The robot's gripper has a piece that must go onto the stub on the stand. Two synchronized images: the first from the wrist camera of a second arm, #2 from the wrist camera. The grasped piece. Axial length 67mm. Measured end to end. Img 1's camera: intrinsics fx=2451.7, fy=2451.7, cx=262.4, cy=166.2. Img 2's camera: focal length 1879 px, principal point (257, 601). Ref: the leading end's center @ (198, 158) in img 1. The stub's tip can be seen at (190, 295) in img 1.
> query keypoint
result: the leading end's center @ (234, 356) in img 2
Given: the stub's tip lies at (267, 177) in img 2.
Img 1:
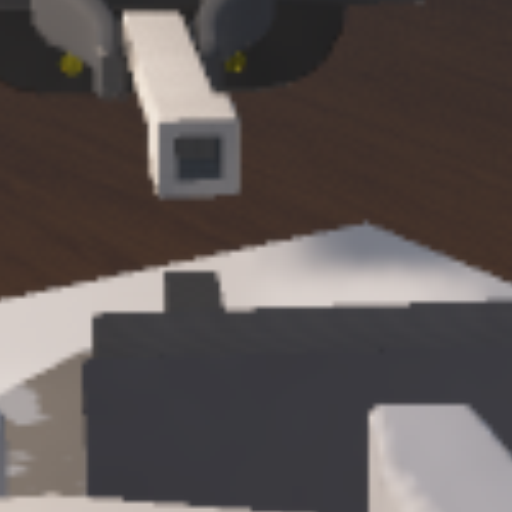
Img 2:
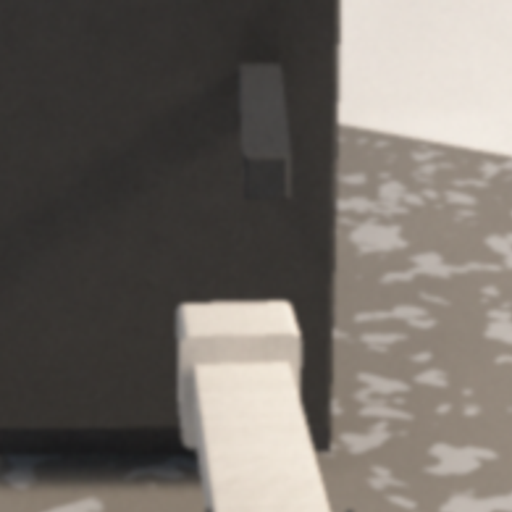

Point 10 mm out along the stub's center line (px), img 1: (185, 269)
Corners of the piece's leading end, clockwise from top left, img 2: (177, 303), (290, 301), (289, 408), (179, 411)
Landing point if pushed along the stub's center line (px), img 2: (231, 183)
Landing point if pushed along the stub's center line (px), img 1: (230, 300)
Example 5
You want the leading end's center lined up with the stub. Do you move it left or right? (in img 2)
Right
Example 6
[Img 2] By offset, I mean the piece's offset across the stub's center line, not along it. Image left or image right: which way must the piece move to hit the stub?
Image right
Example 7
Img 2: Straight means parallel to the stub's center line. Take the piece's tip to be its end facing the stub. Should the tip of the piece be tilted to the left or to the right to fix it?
The tip should be tilted to the right.
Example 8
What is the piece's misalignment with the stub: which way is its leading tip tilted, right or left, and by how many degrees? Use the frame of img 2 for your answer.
Left, 3.5 degrees
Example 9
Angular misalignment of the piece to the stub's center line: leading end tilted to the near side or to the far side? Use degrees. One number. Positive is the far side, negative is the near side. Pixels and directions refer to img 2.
3.4
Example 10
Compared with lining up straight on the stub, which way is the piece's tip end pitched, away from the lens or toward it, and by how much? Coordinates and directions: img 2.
Away from the lens, 3.4°
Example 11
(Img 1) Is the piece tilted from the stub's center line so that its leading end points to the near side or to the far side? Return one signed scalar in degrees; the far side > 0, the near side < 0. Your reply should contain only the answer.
4.0
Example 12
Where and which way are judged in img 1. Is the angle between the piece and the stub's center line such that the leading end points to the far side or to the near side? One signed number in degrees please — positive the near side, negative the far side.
-4.0
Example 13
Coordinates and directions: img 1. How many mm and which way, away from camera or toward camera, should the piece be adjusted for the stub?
1.6 mm toward the camera.
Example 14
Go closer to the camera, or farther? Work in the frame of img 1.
Closer.
